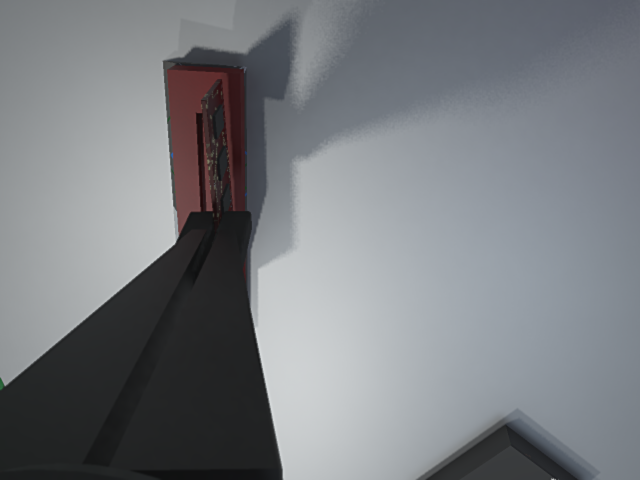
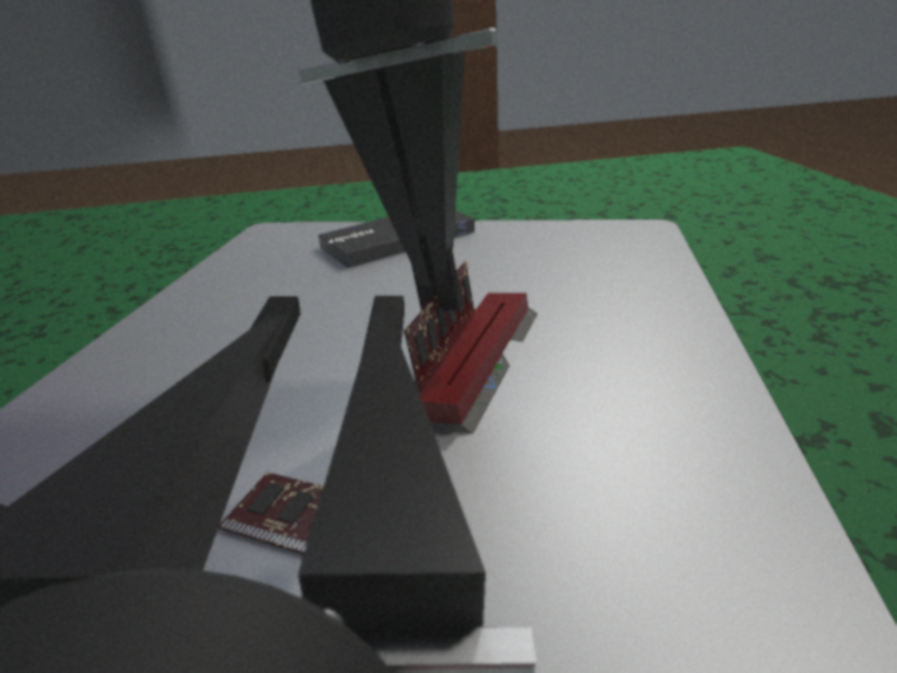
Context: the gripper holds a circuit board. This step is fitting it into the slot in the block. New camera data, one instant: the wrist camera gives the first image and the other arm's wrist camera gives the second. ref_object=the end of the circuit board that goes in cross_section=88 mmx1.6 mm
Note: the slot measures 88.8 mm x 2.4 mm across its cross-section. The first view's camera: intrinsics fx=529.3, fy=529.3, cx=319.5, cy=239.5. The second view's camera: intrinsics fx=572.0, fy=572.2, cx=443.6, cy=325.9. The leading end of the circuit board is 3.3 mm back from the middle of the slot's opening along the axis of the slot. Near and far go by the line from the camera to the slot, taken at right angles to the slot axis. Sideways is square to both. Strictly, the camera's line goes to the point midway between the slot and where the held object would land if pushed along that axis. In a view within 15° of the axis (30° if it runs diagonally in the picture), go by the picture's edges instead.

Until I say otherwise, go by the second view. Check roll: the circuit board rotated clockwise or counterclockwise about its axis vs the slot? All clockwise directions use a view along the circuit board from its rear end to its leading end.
counterclockwise
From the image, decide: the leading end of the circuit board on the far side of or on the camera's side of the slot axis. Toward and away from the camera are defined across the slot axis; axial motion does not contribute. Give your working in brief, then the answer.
The second view: leading end at x=449, y=346, slot at x=478, y=339
The first view: leading end at x=230, y=197, slot at x=204, y=224
Let g be the gap along the axis, d the offset away from the second view's camera, and s the offset to the right in the second view
s ≈ -15.8 mm
In the second view it looks -0.7 mm out along the axis: 0.89 g + 0.46 d + 0.01 s = -0.7
In the first view it looks 4.6 mm across the axis (right is positive): 0.76 d - 0.65 s = 4.6
Solving: g = 3.2 mm, d = -7.5 mm
=> camera's side
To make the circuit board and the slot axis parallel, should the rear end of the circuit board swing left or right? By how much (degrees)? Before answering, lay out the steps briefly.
Leading end at x=449, y=346
10 mm back along its center line: x=446, y=328
If it were straight, that would be at x=446, y=329
The difference has a component of 0.2 px right
At about 1.95 px/mm, that's 0.2 / 1.95 = 0.1 mm
Its rear end leans asin(0.1 / 10) = 1° that way, so its leading end points left
=> left, 1°
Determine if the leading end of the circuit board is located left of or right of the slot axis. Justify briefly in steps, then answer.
Leading end at x=449, y=346, slot at x=478, y=339
Gap along the axis ≈ 3.3 mm
Pushed straight in, it lands at x=450, y=351
Its miss has a component of 29.9 px left
Scale that way ≈ 1.89 px/mm
Offset = 29.9 / 1.89 = 15.8 mm
=> left
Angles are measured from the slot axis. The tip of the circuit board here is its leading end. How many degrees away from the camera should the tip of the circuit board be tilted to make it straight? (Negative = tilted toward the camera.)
2°
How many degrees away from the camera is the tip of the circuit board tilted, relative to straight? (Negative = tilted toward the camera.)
-2°
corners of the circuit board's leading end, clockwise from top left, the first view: x=218, y=85, x=222, y=85, x=240, y=289, x=236, y=289
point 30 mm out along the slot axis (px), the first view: x=188, y=260
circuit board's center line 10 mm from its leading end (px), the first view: x=226, y=208
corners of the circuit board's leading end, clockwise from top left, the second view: x=471, y=312, x=474, y=312, x=422, y=388, x=418, y=388
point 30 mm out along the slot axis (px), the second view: x=469, y=288
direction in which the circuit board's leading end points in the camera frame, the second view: [0.18, 0.90, 0.40]
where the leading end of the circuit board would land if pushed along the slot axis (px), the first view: x=231, y=194
